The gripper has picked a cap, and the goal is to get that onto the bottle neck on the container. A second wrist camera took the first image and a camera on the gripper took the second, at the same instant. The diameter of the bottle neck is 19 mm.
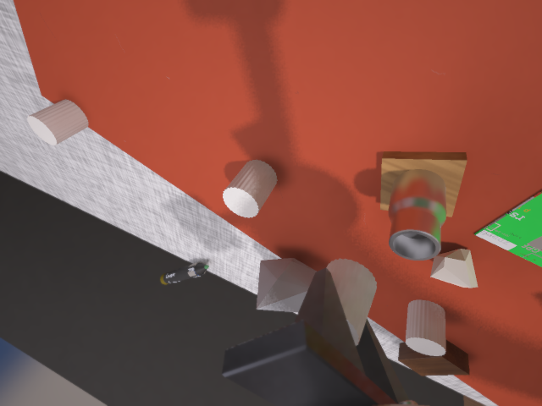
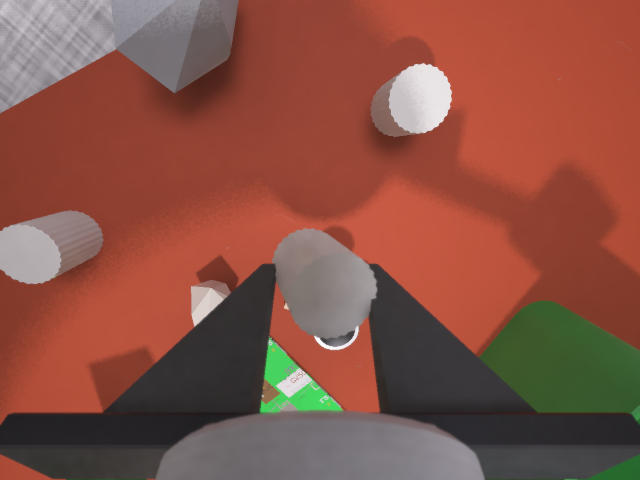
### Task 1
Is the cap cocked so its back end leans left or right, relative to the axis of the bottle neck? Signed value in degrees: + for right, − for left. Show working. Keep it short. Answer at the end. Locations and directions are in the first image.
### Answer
Leading end at (350, 278)
10 mm back along its center line: (343, 293)
If it were straight, that would be at (346, 296)
The difference has a component of 2.4 px left
At about 2.27 px/mm, that's 2.4 / 2.27 = 1.1 mm
Its back end leans asin(1.1 / 10) = 6° that way, so its leading end points right
=> -6
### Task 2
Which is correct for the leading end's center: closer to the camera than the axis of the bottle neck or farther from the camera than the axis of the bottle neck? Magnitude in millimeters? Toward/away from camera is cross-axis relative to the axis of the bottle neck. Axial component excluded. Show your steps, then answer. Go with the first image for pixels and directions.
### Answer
The first image: leading end at (350, 278), bottle neck at (413, 246)
The second image: leading end at (306, 262), bottle neck at (336, 330)
Let g be the gap along the axis, d the offset away from the first image's camera, and s the offset to the right in the first image
s ≈ -23.3 mm
In the first image it looks 19.4 mm out along the axis: 0.76 g + 0.65 d + 0.08 s = 19.4
In the second image it looks -24.6 mm out along the axis: 0.54 g - 0.53 d + 0.65 s = -24.6
Solving: g = 6.8 mm, d = 24.8 mm
=> 24.8 mm farther
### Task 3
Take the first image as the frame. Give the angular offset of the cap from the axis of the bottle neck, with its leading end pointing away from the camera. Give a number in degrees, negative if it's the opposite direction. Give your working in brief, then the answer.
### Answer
Leading end at (350, 278)
10 mm back along its center line: (343, 293)
If it were straight, that would be at (346, 296)
The difference has a component of 2.0 px closer to the camera
At about 1.1 px/mm, that's 2.0 / 1.1 = 1.8 mm
Its back end leans asin(1.8 / 10) = 10° that way, so its leading end points farther from the camera
=> 10
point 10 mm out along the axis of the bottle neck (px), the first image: (412, 266)
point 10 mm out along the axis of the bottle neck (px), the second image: (339, 344)
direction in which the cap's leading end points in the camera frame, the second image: [-0.29, -0.25, 0.92]
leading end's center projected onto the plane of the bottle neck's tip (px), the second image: (306, 256)
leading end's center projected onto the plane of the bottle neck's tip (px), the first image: (353, 267)
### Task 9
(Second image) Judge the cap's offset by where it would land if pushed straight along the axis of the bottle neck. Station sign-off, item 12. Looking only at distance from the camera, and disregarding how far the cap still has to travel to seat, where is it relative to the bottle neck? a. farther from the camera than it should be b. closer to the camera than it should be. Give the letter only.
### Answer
b
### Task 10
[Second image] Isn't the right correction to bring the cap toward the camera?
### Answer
No
